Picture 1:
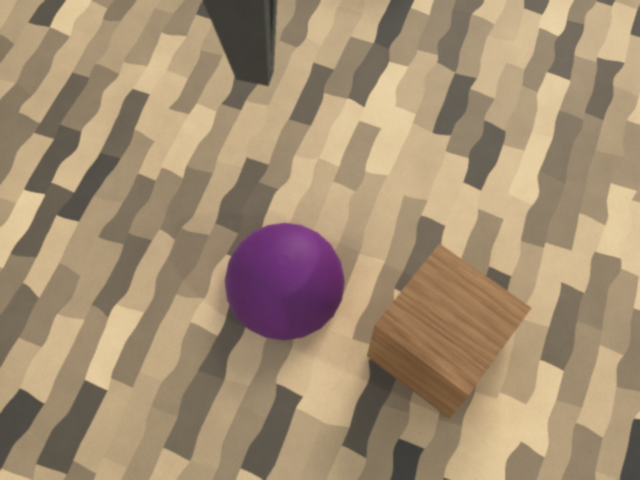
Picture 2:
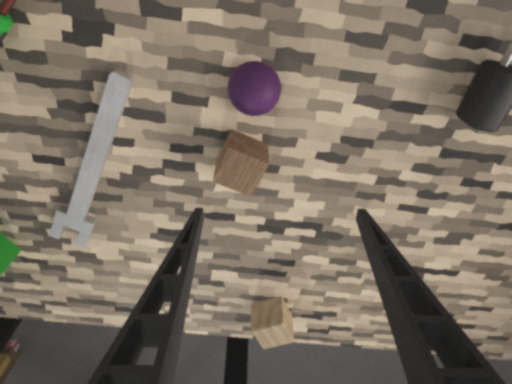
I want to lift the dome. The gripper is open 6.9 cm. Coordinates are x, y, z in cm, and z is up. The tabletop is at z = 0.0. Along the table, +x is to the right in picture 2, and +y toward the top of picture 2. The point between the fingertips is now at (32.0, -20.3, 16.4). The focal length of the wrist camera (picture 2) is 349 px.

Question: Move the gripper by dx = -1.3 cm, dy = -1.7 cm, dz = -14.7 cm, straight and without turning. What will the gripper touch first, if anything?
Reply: Nothing

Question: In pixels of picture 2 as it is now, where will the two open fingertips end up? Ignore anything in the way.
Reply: (212, 121) and (296, 121)

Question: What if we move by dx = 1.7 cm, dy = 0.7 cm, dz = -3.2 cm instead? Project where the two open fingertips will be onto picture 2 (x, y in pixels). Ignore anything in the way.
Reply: (243, 163) and (377, 164)

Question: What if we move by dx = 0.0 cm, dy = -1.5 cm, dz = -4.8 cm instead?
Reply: (216, 182) and (333, 183)

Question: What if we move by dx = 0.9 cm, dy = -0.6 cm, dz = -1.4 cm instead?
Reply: (227, 204) and (366, 205)

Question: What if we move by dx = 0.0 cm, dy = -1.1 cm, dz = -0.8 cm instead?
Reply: (207, 220) and (349, 221)

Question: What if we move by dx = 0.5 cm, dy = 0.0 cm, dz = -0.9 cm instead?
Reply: (216, 200) and (362, 201)

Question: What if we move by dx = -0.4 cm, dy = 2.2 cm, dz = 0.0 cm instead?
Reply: (188, 170) and (354, 171)

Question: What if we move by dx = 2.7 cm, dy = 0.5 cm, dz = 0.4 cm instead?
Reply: (263, 208) and (422, 209)

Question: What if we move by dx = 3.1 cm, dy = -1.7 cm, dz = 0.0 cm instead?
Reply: (271, 241) and (415, 242)
